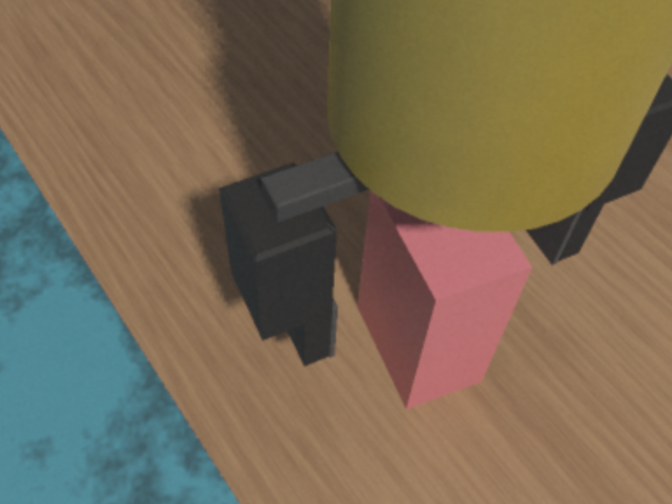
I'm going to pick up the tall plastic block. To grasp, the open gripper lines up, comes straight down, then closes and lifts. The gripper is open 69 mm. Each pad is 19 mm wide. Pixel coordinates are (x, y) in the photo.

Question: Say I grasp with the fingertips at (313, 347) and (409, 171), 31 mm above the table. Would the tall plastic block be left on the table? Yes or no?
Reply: Yes
